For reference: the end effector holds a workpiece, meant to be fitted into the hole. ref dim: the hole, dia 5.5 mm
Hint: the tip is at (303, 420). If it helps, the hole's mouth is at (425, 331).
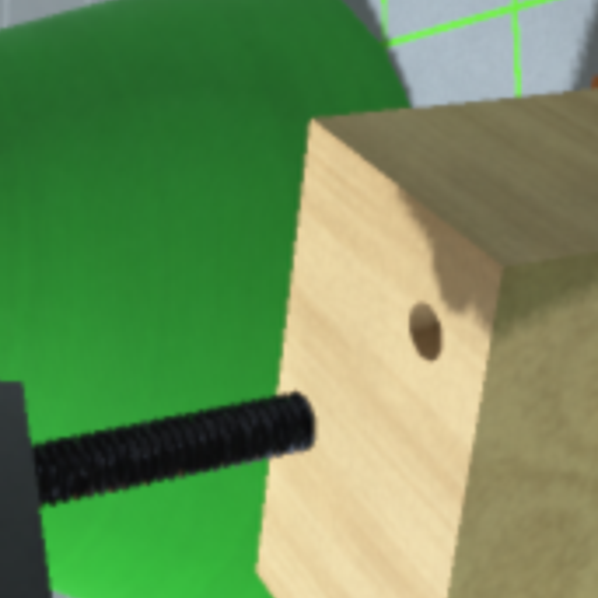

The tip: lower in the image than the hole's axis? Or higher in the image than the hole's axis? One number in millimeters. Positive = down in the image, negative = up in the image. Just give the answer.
5.4
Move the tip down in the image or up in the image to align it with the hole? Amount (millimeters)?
5.4 mm up
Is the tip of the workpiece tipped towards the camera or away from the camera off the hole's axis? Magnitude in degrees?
1° away
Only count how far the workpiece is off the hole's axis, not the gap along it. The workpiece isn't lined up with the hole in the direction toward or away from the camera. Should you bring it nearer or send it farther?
Farther
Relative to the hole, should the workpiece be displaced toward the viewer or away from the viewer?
Away from the viewer
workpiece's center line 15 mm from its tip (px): (138, 454)
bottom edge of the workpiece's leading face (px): (309, 450)
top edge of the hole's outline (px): (418, 301)
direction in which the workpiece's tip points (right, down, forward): [0.90, -0.05, 0.44]
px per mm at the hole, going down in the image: 11.2
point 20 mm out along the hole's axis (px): (233, 367)
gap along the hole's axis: 17.4 mm
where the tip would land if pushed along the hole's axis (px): (475, 384)
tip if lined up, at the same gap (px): (259, 362)
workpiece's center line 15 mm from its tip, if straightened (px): (136, 455)
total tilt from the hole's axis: 1°
